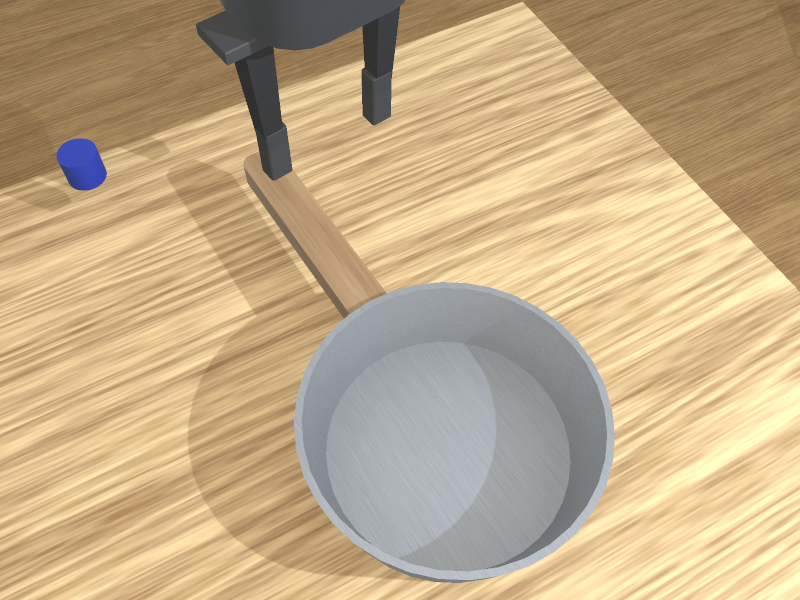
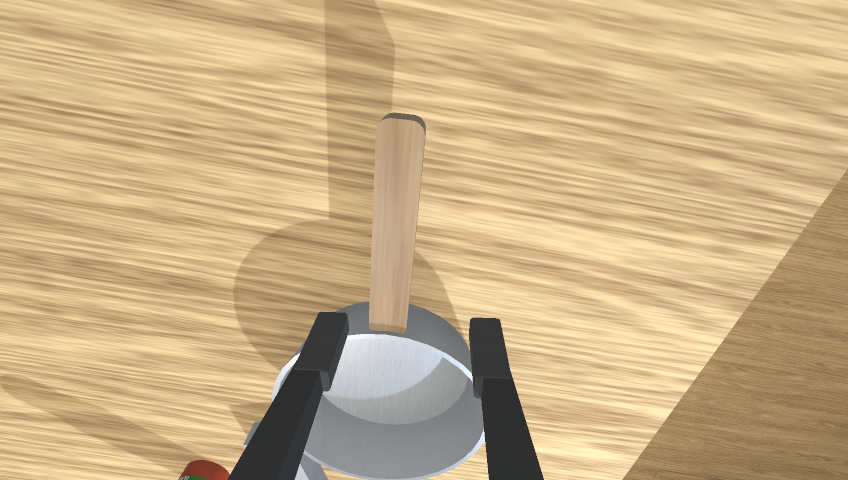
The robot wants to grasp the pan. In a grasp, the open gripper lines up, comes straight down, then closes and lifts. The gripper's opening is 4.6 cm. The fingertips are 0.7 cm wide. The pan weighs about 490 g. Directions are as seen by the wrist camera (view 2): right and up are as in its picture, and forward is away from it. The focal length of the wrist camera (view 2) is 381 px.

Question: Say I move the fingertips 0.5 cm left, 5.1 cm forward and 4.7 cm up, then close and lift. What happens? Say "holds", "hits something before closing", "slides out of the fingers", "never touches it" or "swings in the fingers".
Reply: swings in the fingers

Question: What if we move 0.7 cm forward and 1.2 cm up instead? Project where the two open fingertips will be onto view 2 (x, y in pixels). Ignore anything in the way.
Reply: [352, 289] and [467, 293]

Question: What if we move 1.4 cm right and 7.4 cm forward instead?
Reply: [398, 294] and [478, 297]
